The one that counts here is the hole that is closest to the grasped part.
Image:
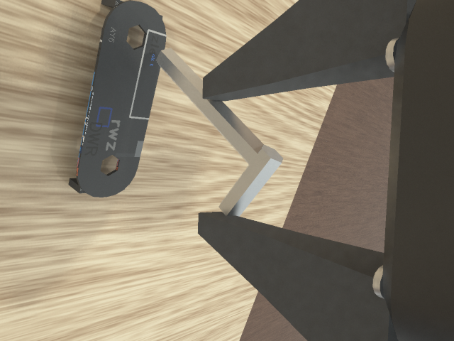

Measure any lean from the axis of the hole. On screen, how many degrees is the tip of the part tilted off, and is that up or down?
21°, up

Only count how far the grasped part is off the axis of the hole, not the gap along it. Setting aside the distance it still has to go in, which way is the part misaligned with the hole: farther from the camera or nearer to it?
Farther

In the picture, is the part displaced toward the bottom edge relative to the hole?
Yes

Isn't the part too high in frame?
No

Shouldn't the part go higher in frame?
Yes
